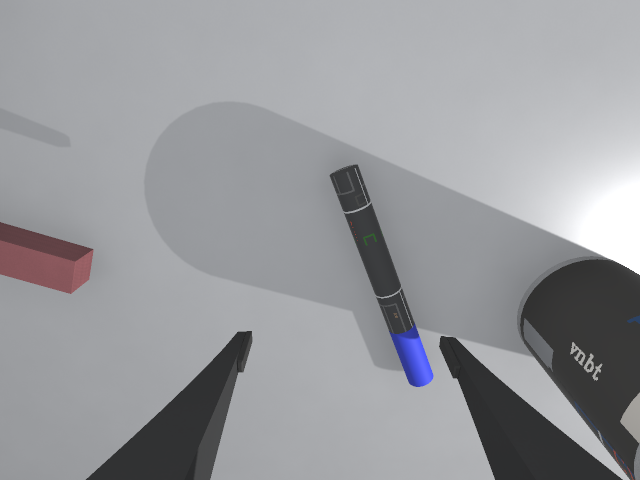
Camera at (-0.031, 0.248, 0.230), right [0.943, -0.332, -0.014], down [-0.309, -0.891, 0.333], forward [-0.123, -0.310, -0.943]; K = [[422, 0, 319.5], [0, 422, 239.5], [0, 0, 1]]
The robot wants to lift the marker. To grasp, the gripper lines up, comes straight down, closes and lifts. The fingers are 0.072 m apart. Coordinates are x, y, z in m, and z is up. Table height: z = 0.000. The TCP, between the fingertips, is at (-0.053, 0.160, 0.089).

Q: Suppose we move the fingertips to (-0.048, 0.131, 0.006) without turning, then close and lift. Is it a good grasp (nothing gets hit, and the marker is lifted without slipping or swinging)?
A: Yes.

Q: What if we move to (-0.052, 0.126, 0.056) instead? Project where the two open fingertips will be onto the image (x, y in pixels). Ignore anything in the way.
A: (291, 354) and (440, 358)

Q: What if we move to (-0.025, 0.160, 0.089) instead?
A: (320, 314) and (510, 319)

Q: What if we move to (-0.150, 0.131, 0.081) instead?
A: (82, 438) and (240, 442)

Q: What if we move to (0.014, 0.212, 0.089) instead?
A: (379, 148) and (600, 154)

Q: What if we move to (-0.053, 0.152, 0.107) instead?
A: (252, 382) and (457, 387)

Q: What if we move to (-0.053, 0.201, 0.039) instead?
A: (237, 205) and (390, 209)

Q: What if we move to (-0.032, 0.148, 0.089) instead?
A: (315, 346) and (501, 351)

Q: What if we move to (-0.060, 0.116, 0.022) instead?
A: (290, 338) and (416, 341)
